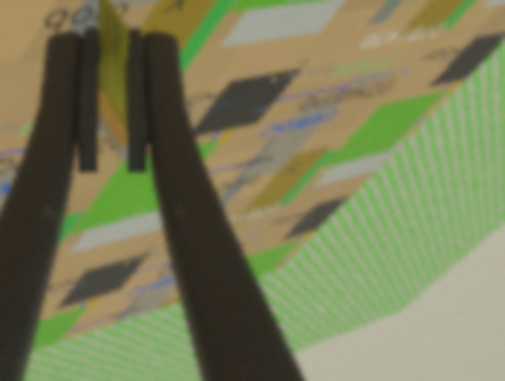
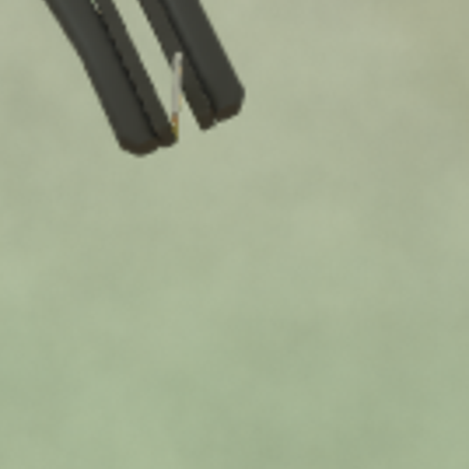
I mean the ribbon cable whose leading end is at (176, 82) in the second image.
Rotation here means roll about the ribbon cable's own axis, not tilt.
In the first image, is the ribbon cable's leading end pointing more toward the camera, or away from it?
Away
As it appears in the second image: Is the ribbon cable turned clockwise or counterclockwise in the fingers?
Clockwise
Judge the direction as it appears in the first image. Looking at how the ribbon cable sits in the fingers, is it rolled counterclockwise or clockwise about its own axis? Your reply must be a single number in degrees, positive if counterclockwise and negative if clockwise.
27
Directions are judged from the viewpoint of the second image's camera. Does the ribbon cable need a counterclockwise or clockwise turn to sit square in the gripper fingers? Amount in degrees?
27° counterclockwise
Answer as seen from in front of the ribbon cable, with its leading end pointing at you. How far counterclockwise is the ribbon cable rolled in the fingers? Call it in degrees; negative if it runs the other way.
-27
